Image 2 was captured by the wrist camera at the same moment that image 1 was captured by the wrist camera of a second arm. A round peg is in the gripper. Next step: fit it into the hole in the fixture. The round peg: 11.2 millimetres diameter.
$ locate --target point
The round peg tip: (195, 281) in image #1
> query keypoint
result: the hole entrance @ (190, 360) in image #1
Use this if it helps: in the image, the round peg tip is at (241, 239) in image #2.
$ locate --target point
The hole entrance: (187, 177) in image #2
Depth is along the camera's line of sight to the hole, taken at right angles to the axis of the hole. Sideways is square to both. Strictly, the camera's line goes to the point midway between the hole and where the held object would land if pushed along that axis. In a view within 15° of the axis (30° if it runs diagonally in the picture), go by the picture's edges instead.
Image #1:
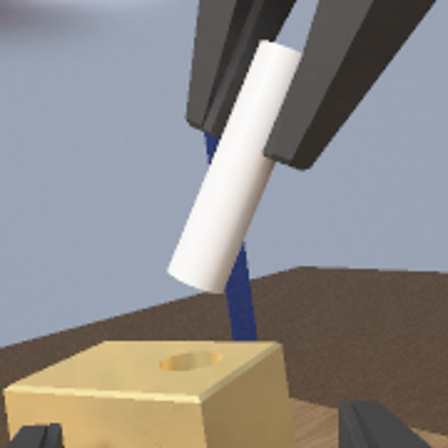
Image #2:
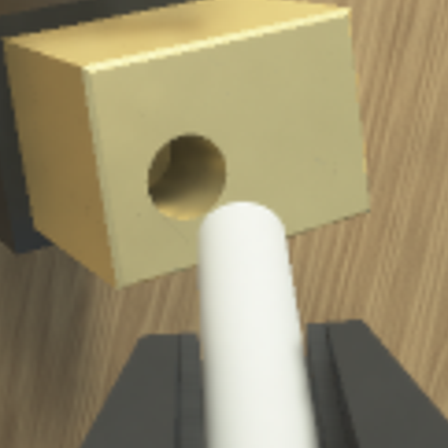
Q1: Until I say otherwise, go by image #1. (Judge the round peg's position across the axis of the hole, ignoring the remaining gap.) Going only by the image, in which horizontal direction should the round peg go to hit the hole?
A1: Leftward
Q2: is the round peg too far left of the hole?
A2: no
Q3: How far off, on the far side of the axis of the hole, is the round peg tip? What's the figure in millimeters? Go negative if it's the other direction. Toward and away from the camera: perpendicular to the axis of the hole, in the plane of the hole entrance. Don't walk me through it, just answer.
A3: +4.8
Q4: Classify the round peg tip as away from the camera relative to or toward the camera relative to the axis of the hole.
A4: Away
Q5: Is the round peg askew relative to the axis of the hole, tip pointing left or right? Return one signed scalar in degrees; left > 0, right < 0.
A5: +29.7
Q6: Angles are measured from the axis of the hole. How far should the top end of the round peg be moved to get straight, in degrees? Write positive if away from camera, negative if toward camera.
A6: +3.8°
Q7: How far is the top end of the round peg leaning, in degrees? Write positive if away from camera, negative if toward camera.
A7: -3.8°
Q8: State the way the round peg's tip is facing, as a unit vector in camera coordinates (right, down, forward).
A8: [-0.37, 0.93, 0.06]
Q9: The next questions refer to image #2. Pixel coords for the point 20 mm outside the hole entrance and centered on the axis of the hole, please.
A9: (260, 210)
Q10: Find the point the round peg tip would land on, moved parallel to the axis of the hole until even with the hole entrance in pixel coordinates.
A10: (193, 215)
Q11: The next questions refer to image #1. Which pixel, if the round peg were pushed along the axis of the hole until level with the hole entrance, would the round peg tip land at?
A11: (204, 352)
